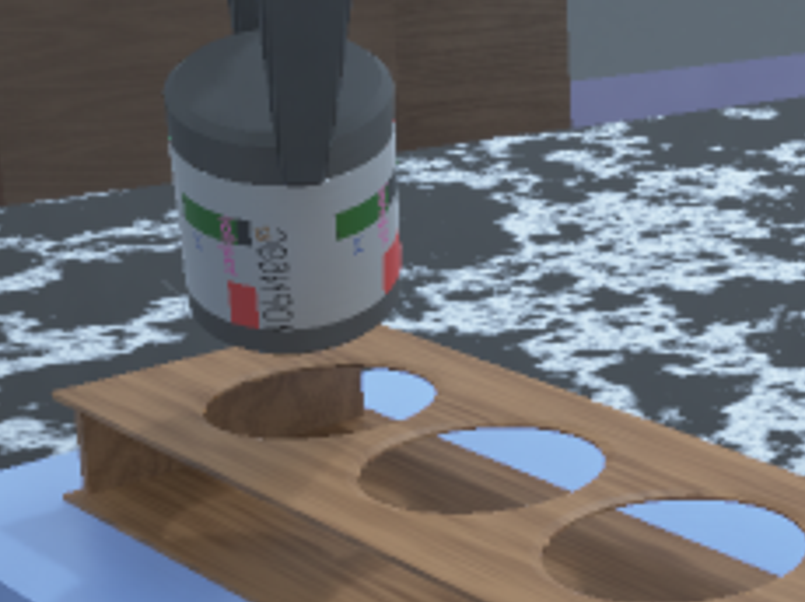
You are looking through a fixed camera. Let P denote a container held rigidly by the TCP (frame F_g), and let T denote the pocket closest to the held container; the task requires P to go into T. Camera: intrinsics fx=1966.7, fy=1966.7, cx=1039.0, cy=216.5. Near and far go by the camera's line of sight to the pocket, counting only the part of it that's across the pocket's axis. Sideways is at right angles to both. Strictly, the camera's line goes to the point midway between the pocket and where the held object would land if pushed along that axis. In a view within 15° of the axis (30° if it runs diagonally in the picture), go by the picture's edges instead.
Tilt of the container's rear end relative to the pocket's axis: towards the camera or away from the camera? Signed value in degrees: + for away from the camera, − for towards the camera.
-22
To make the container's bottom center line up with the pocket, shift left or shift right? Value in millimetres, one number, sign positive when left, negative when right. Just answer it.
-3.3
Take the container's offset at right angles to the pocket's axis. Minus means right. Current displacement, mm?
3.3 mm
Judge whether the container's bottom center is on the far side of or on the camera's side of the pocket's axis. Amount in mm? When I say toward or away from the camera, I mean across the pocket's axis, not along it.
Unclear from this view: somewhere between 7.0 mm to the camera's side and 3.0 mm to the far side. I'd look again from closer, or from another side.
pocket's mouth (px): (321, 396)
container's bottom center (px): (297, 297)
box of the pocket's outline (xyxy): [203, 361, 435, 435]
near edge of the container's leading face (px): (301, 354)
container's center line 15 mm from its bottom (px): (292, 240)
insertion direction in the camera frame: [-0.02, 0.97, 0.25]
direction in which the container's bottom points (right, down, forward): [-0.15, 0.81, 0.57]
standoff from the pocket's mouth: 23.8 mm
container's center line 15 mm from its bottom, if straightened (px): (291, 228)
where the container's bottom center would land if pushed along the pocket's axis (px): (305, 402)
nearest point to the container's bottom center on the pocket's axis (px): (313, 291)
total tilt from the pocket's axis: 22°
